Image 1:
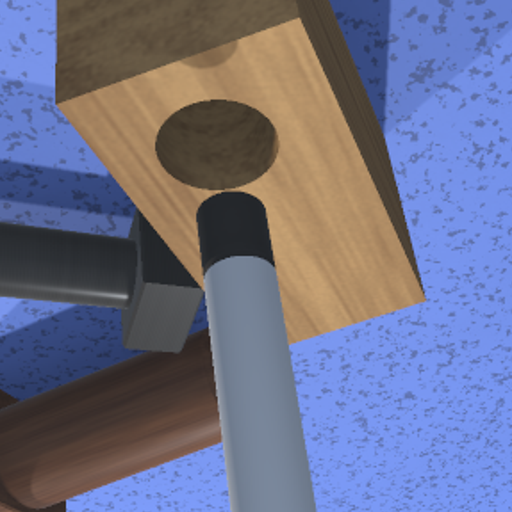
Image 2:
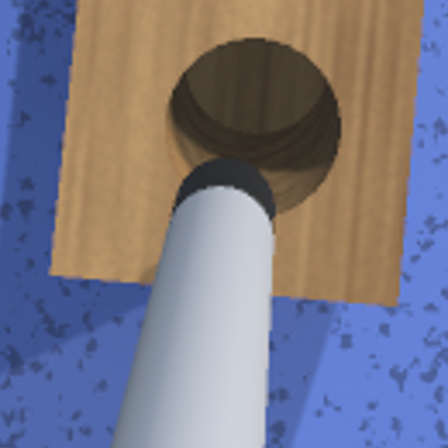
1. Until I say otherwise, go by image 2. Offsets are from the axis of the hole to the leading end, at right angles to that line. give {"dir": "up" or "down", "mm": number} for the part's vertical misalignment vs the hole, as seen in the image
{"dir": "down", "mm": 3.0}
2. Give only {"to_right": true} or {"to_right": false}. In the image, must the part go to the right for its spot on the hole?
{"to_right": true}
